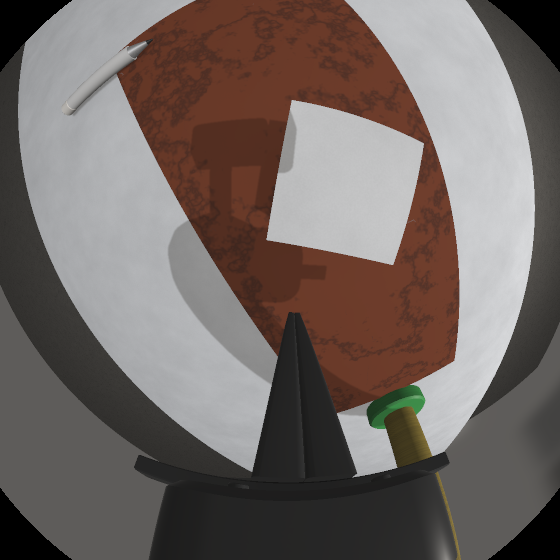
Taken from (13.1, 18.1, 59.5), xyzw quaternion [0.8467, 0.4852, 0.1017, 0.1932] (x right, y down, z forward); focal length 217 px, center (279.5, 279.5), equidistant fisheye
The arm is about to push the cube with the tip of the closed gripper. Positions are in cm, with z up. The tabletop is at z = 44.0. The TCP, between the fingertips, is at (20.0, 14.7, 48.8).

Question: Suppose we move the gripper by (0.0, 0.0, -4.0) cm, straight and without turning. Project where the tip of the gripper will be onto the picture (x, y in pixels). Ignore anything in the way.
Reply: (291, 289)

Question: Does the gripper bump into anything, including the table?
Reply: No.

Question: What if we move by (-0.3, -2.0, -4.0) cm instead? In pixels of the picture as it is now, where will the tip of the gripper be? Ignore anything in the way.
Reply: (266, 298)

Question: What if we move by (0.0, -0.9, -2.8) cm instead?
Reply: (281, 303)
